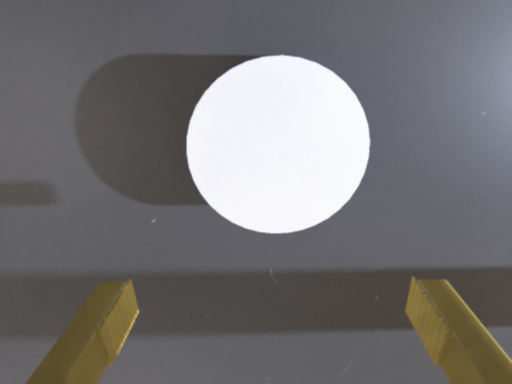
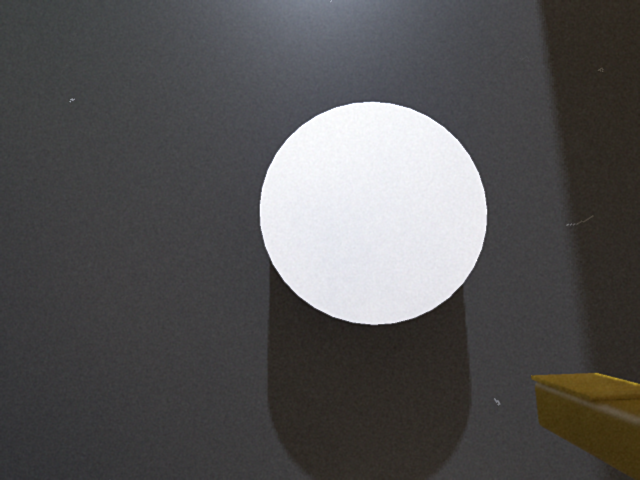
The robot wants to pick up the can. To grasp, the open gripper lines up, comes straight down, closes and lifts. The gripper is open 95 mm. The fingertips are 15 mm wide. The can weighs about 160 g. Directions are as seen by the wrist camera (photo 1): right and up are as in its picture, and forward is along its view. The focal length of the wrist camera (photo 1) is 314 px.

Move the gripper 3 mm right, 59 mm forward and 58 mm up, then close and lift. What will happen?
It's held firmly, and lifts cleanly.

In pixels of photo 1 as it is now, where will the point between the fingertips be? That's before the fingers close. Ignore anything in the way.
(271, 150)

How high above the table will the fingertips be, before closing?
13 mm

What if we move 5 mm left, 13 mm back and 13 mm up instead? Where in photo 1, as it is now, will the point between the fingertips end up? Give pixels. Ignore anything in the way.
(256, 265)

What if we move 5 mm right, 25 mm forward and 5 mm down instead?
(277, 288)

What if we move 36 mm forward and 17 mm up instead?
(266, 233)
